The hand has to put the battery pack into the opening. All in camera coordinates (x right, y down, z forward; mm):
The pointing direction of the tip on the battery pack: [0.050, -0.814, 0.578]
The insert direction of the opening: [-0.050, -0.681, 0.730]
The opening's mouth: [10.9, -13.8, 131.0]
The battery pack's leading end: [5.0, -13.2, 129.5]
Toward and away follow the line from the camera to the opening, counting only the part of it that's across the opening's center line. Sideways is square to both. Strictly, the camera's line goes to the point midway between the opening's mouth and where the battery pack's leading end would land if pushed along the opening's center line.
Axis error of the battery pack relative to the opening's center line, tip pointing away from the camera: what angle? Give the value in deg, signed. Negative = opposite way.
-11
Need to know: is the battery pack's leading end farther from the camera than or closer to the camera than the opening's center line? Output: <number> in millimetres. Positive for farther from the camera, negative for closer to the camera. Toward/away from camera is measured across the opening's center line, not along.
-1.5
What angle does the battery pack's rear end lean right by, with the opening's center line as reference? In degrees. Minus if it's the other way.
-8
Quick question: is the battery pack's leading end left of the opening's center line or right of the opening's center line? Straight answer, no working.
left
